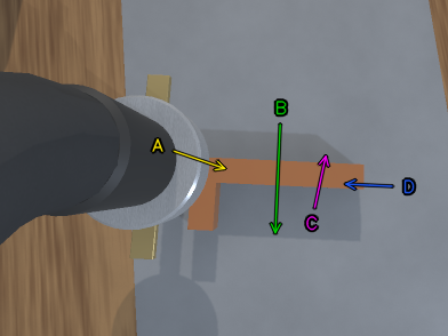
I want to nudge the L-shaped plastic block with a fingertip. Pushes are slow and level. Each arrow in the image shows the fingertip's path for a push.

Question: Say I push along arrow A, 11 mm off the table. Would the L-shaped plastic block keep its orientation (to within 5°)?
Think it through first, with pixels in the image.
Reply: The push goes from (173, 151) to (224, 168).
In the image, it goes mostly right.
The center of mass is at (262, 180).
The push's line passes through the center of mass.
Pushing right, through the center of mass, slides it with almost no turn.
Answer: Yes.
